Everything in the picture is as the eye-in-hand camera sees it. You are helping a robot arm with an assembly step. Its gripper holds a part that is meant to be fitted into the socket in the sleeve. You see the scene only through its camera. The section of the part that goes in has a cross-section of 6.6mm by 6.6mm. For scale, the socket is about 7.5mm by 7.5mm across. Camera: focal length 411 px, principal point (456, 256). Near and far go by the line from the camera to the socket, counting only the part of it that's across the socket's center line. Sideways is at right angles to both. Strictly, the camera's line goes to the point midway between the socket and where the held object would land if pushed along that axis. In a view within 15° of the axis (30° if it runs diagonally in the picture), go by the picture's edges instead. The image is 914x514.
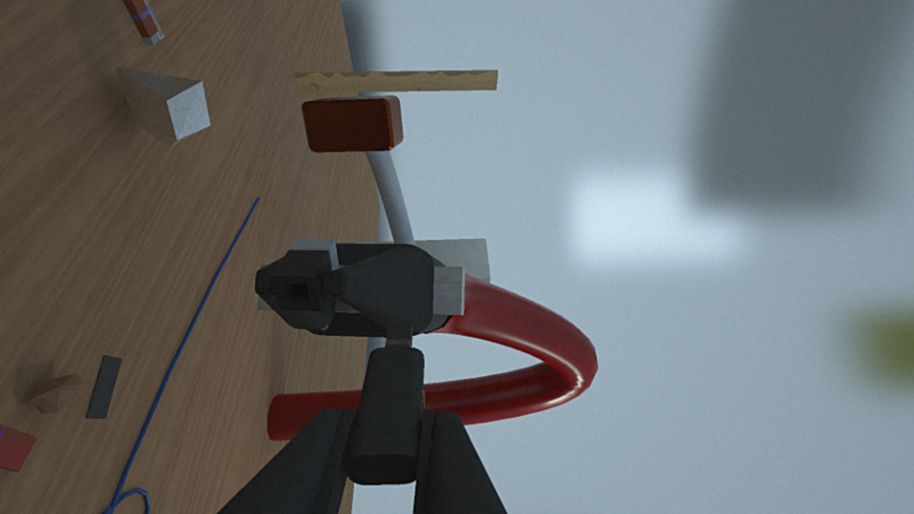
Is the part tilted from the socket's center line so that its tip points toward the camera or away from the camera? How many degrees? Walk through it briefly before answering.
Tip at (401, 327)
30 mm back along its center line: (390, 409)
If it were straight, that would be at (384, 414)
The difference has a component of 5.8 px toward the camera
At about 2.87 px/mm, that's 5.8 / 2.87 = 2.0 mm
Its tail end leans asin(2.0 / 30) = 4° that way, so its tip points away from the camera
Answer: Away, 4°
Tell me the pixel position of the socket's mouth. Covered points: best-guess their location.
(296, 294)
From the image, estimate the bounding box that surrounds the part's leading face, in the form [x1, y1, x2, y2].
[391, 320, 410, 334]
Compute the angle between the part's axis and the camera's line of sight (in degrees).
39°
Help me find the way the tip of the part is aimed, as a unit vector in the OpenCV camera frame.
[-0.04, -0.48, 0.87]
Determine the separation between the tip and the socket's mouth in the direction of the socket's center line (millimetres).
7.6 mm
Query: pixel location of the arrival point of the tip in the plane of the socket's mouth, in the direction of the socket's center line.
(404, 311)
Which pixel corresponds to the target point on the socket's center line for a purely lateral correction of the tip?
(287, 310)
